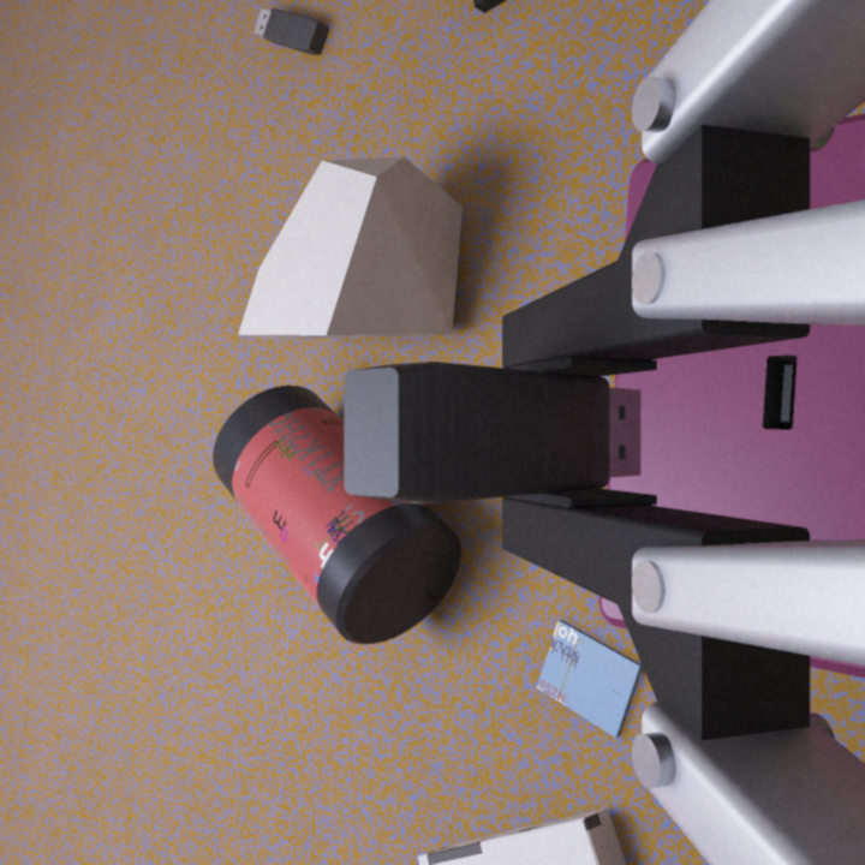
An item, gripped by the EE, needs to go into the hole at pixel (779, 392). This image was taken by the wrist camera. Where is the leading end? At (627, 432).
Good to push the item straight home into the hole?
No. Swing the item's rear end 4 degrees toward the top of the picture and 3 degrees to the far side, pivoting on its leading end. Shift the item 11 mm toward the top of the picture and 3 mm to the near side. Then guide it straight in.
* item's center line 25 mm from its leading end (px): (526, 432)
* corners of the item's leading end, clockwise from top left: (613, 390), (642, 389), (642, 475), (613, 474)
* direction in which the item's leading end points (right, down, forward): [0.65, 0.00, 0.76]
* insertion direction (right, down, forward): [0.68, 0.08, 0.73]
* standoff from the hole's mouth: 40 mm
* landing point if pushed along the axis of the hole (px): (747, 451)
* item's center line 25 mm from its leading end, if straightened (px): (519, 415)
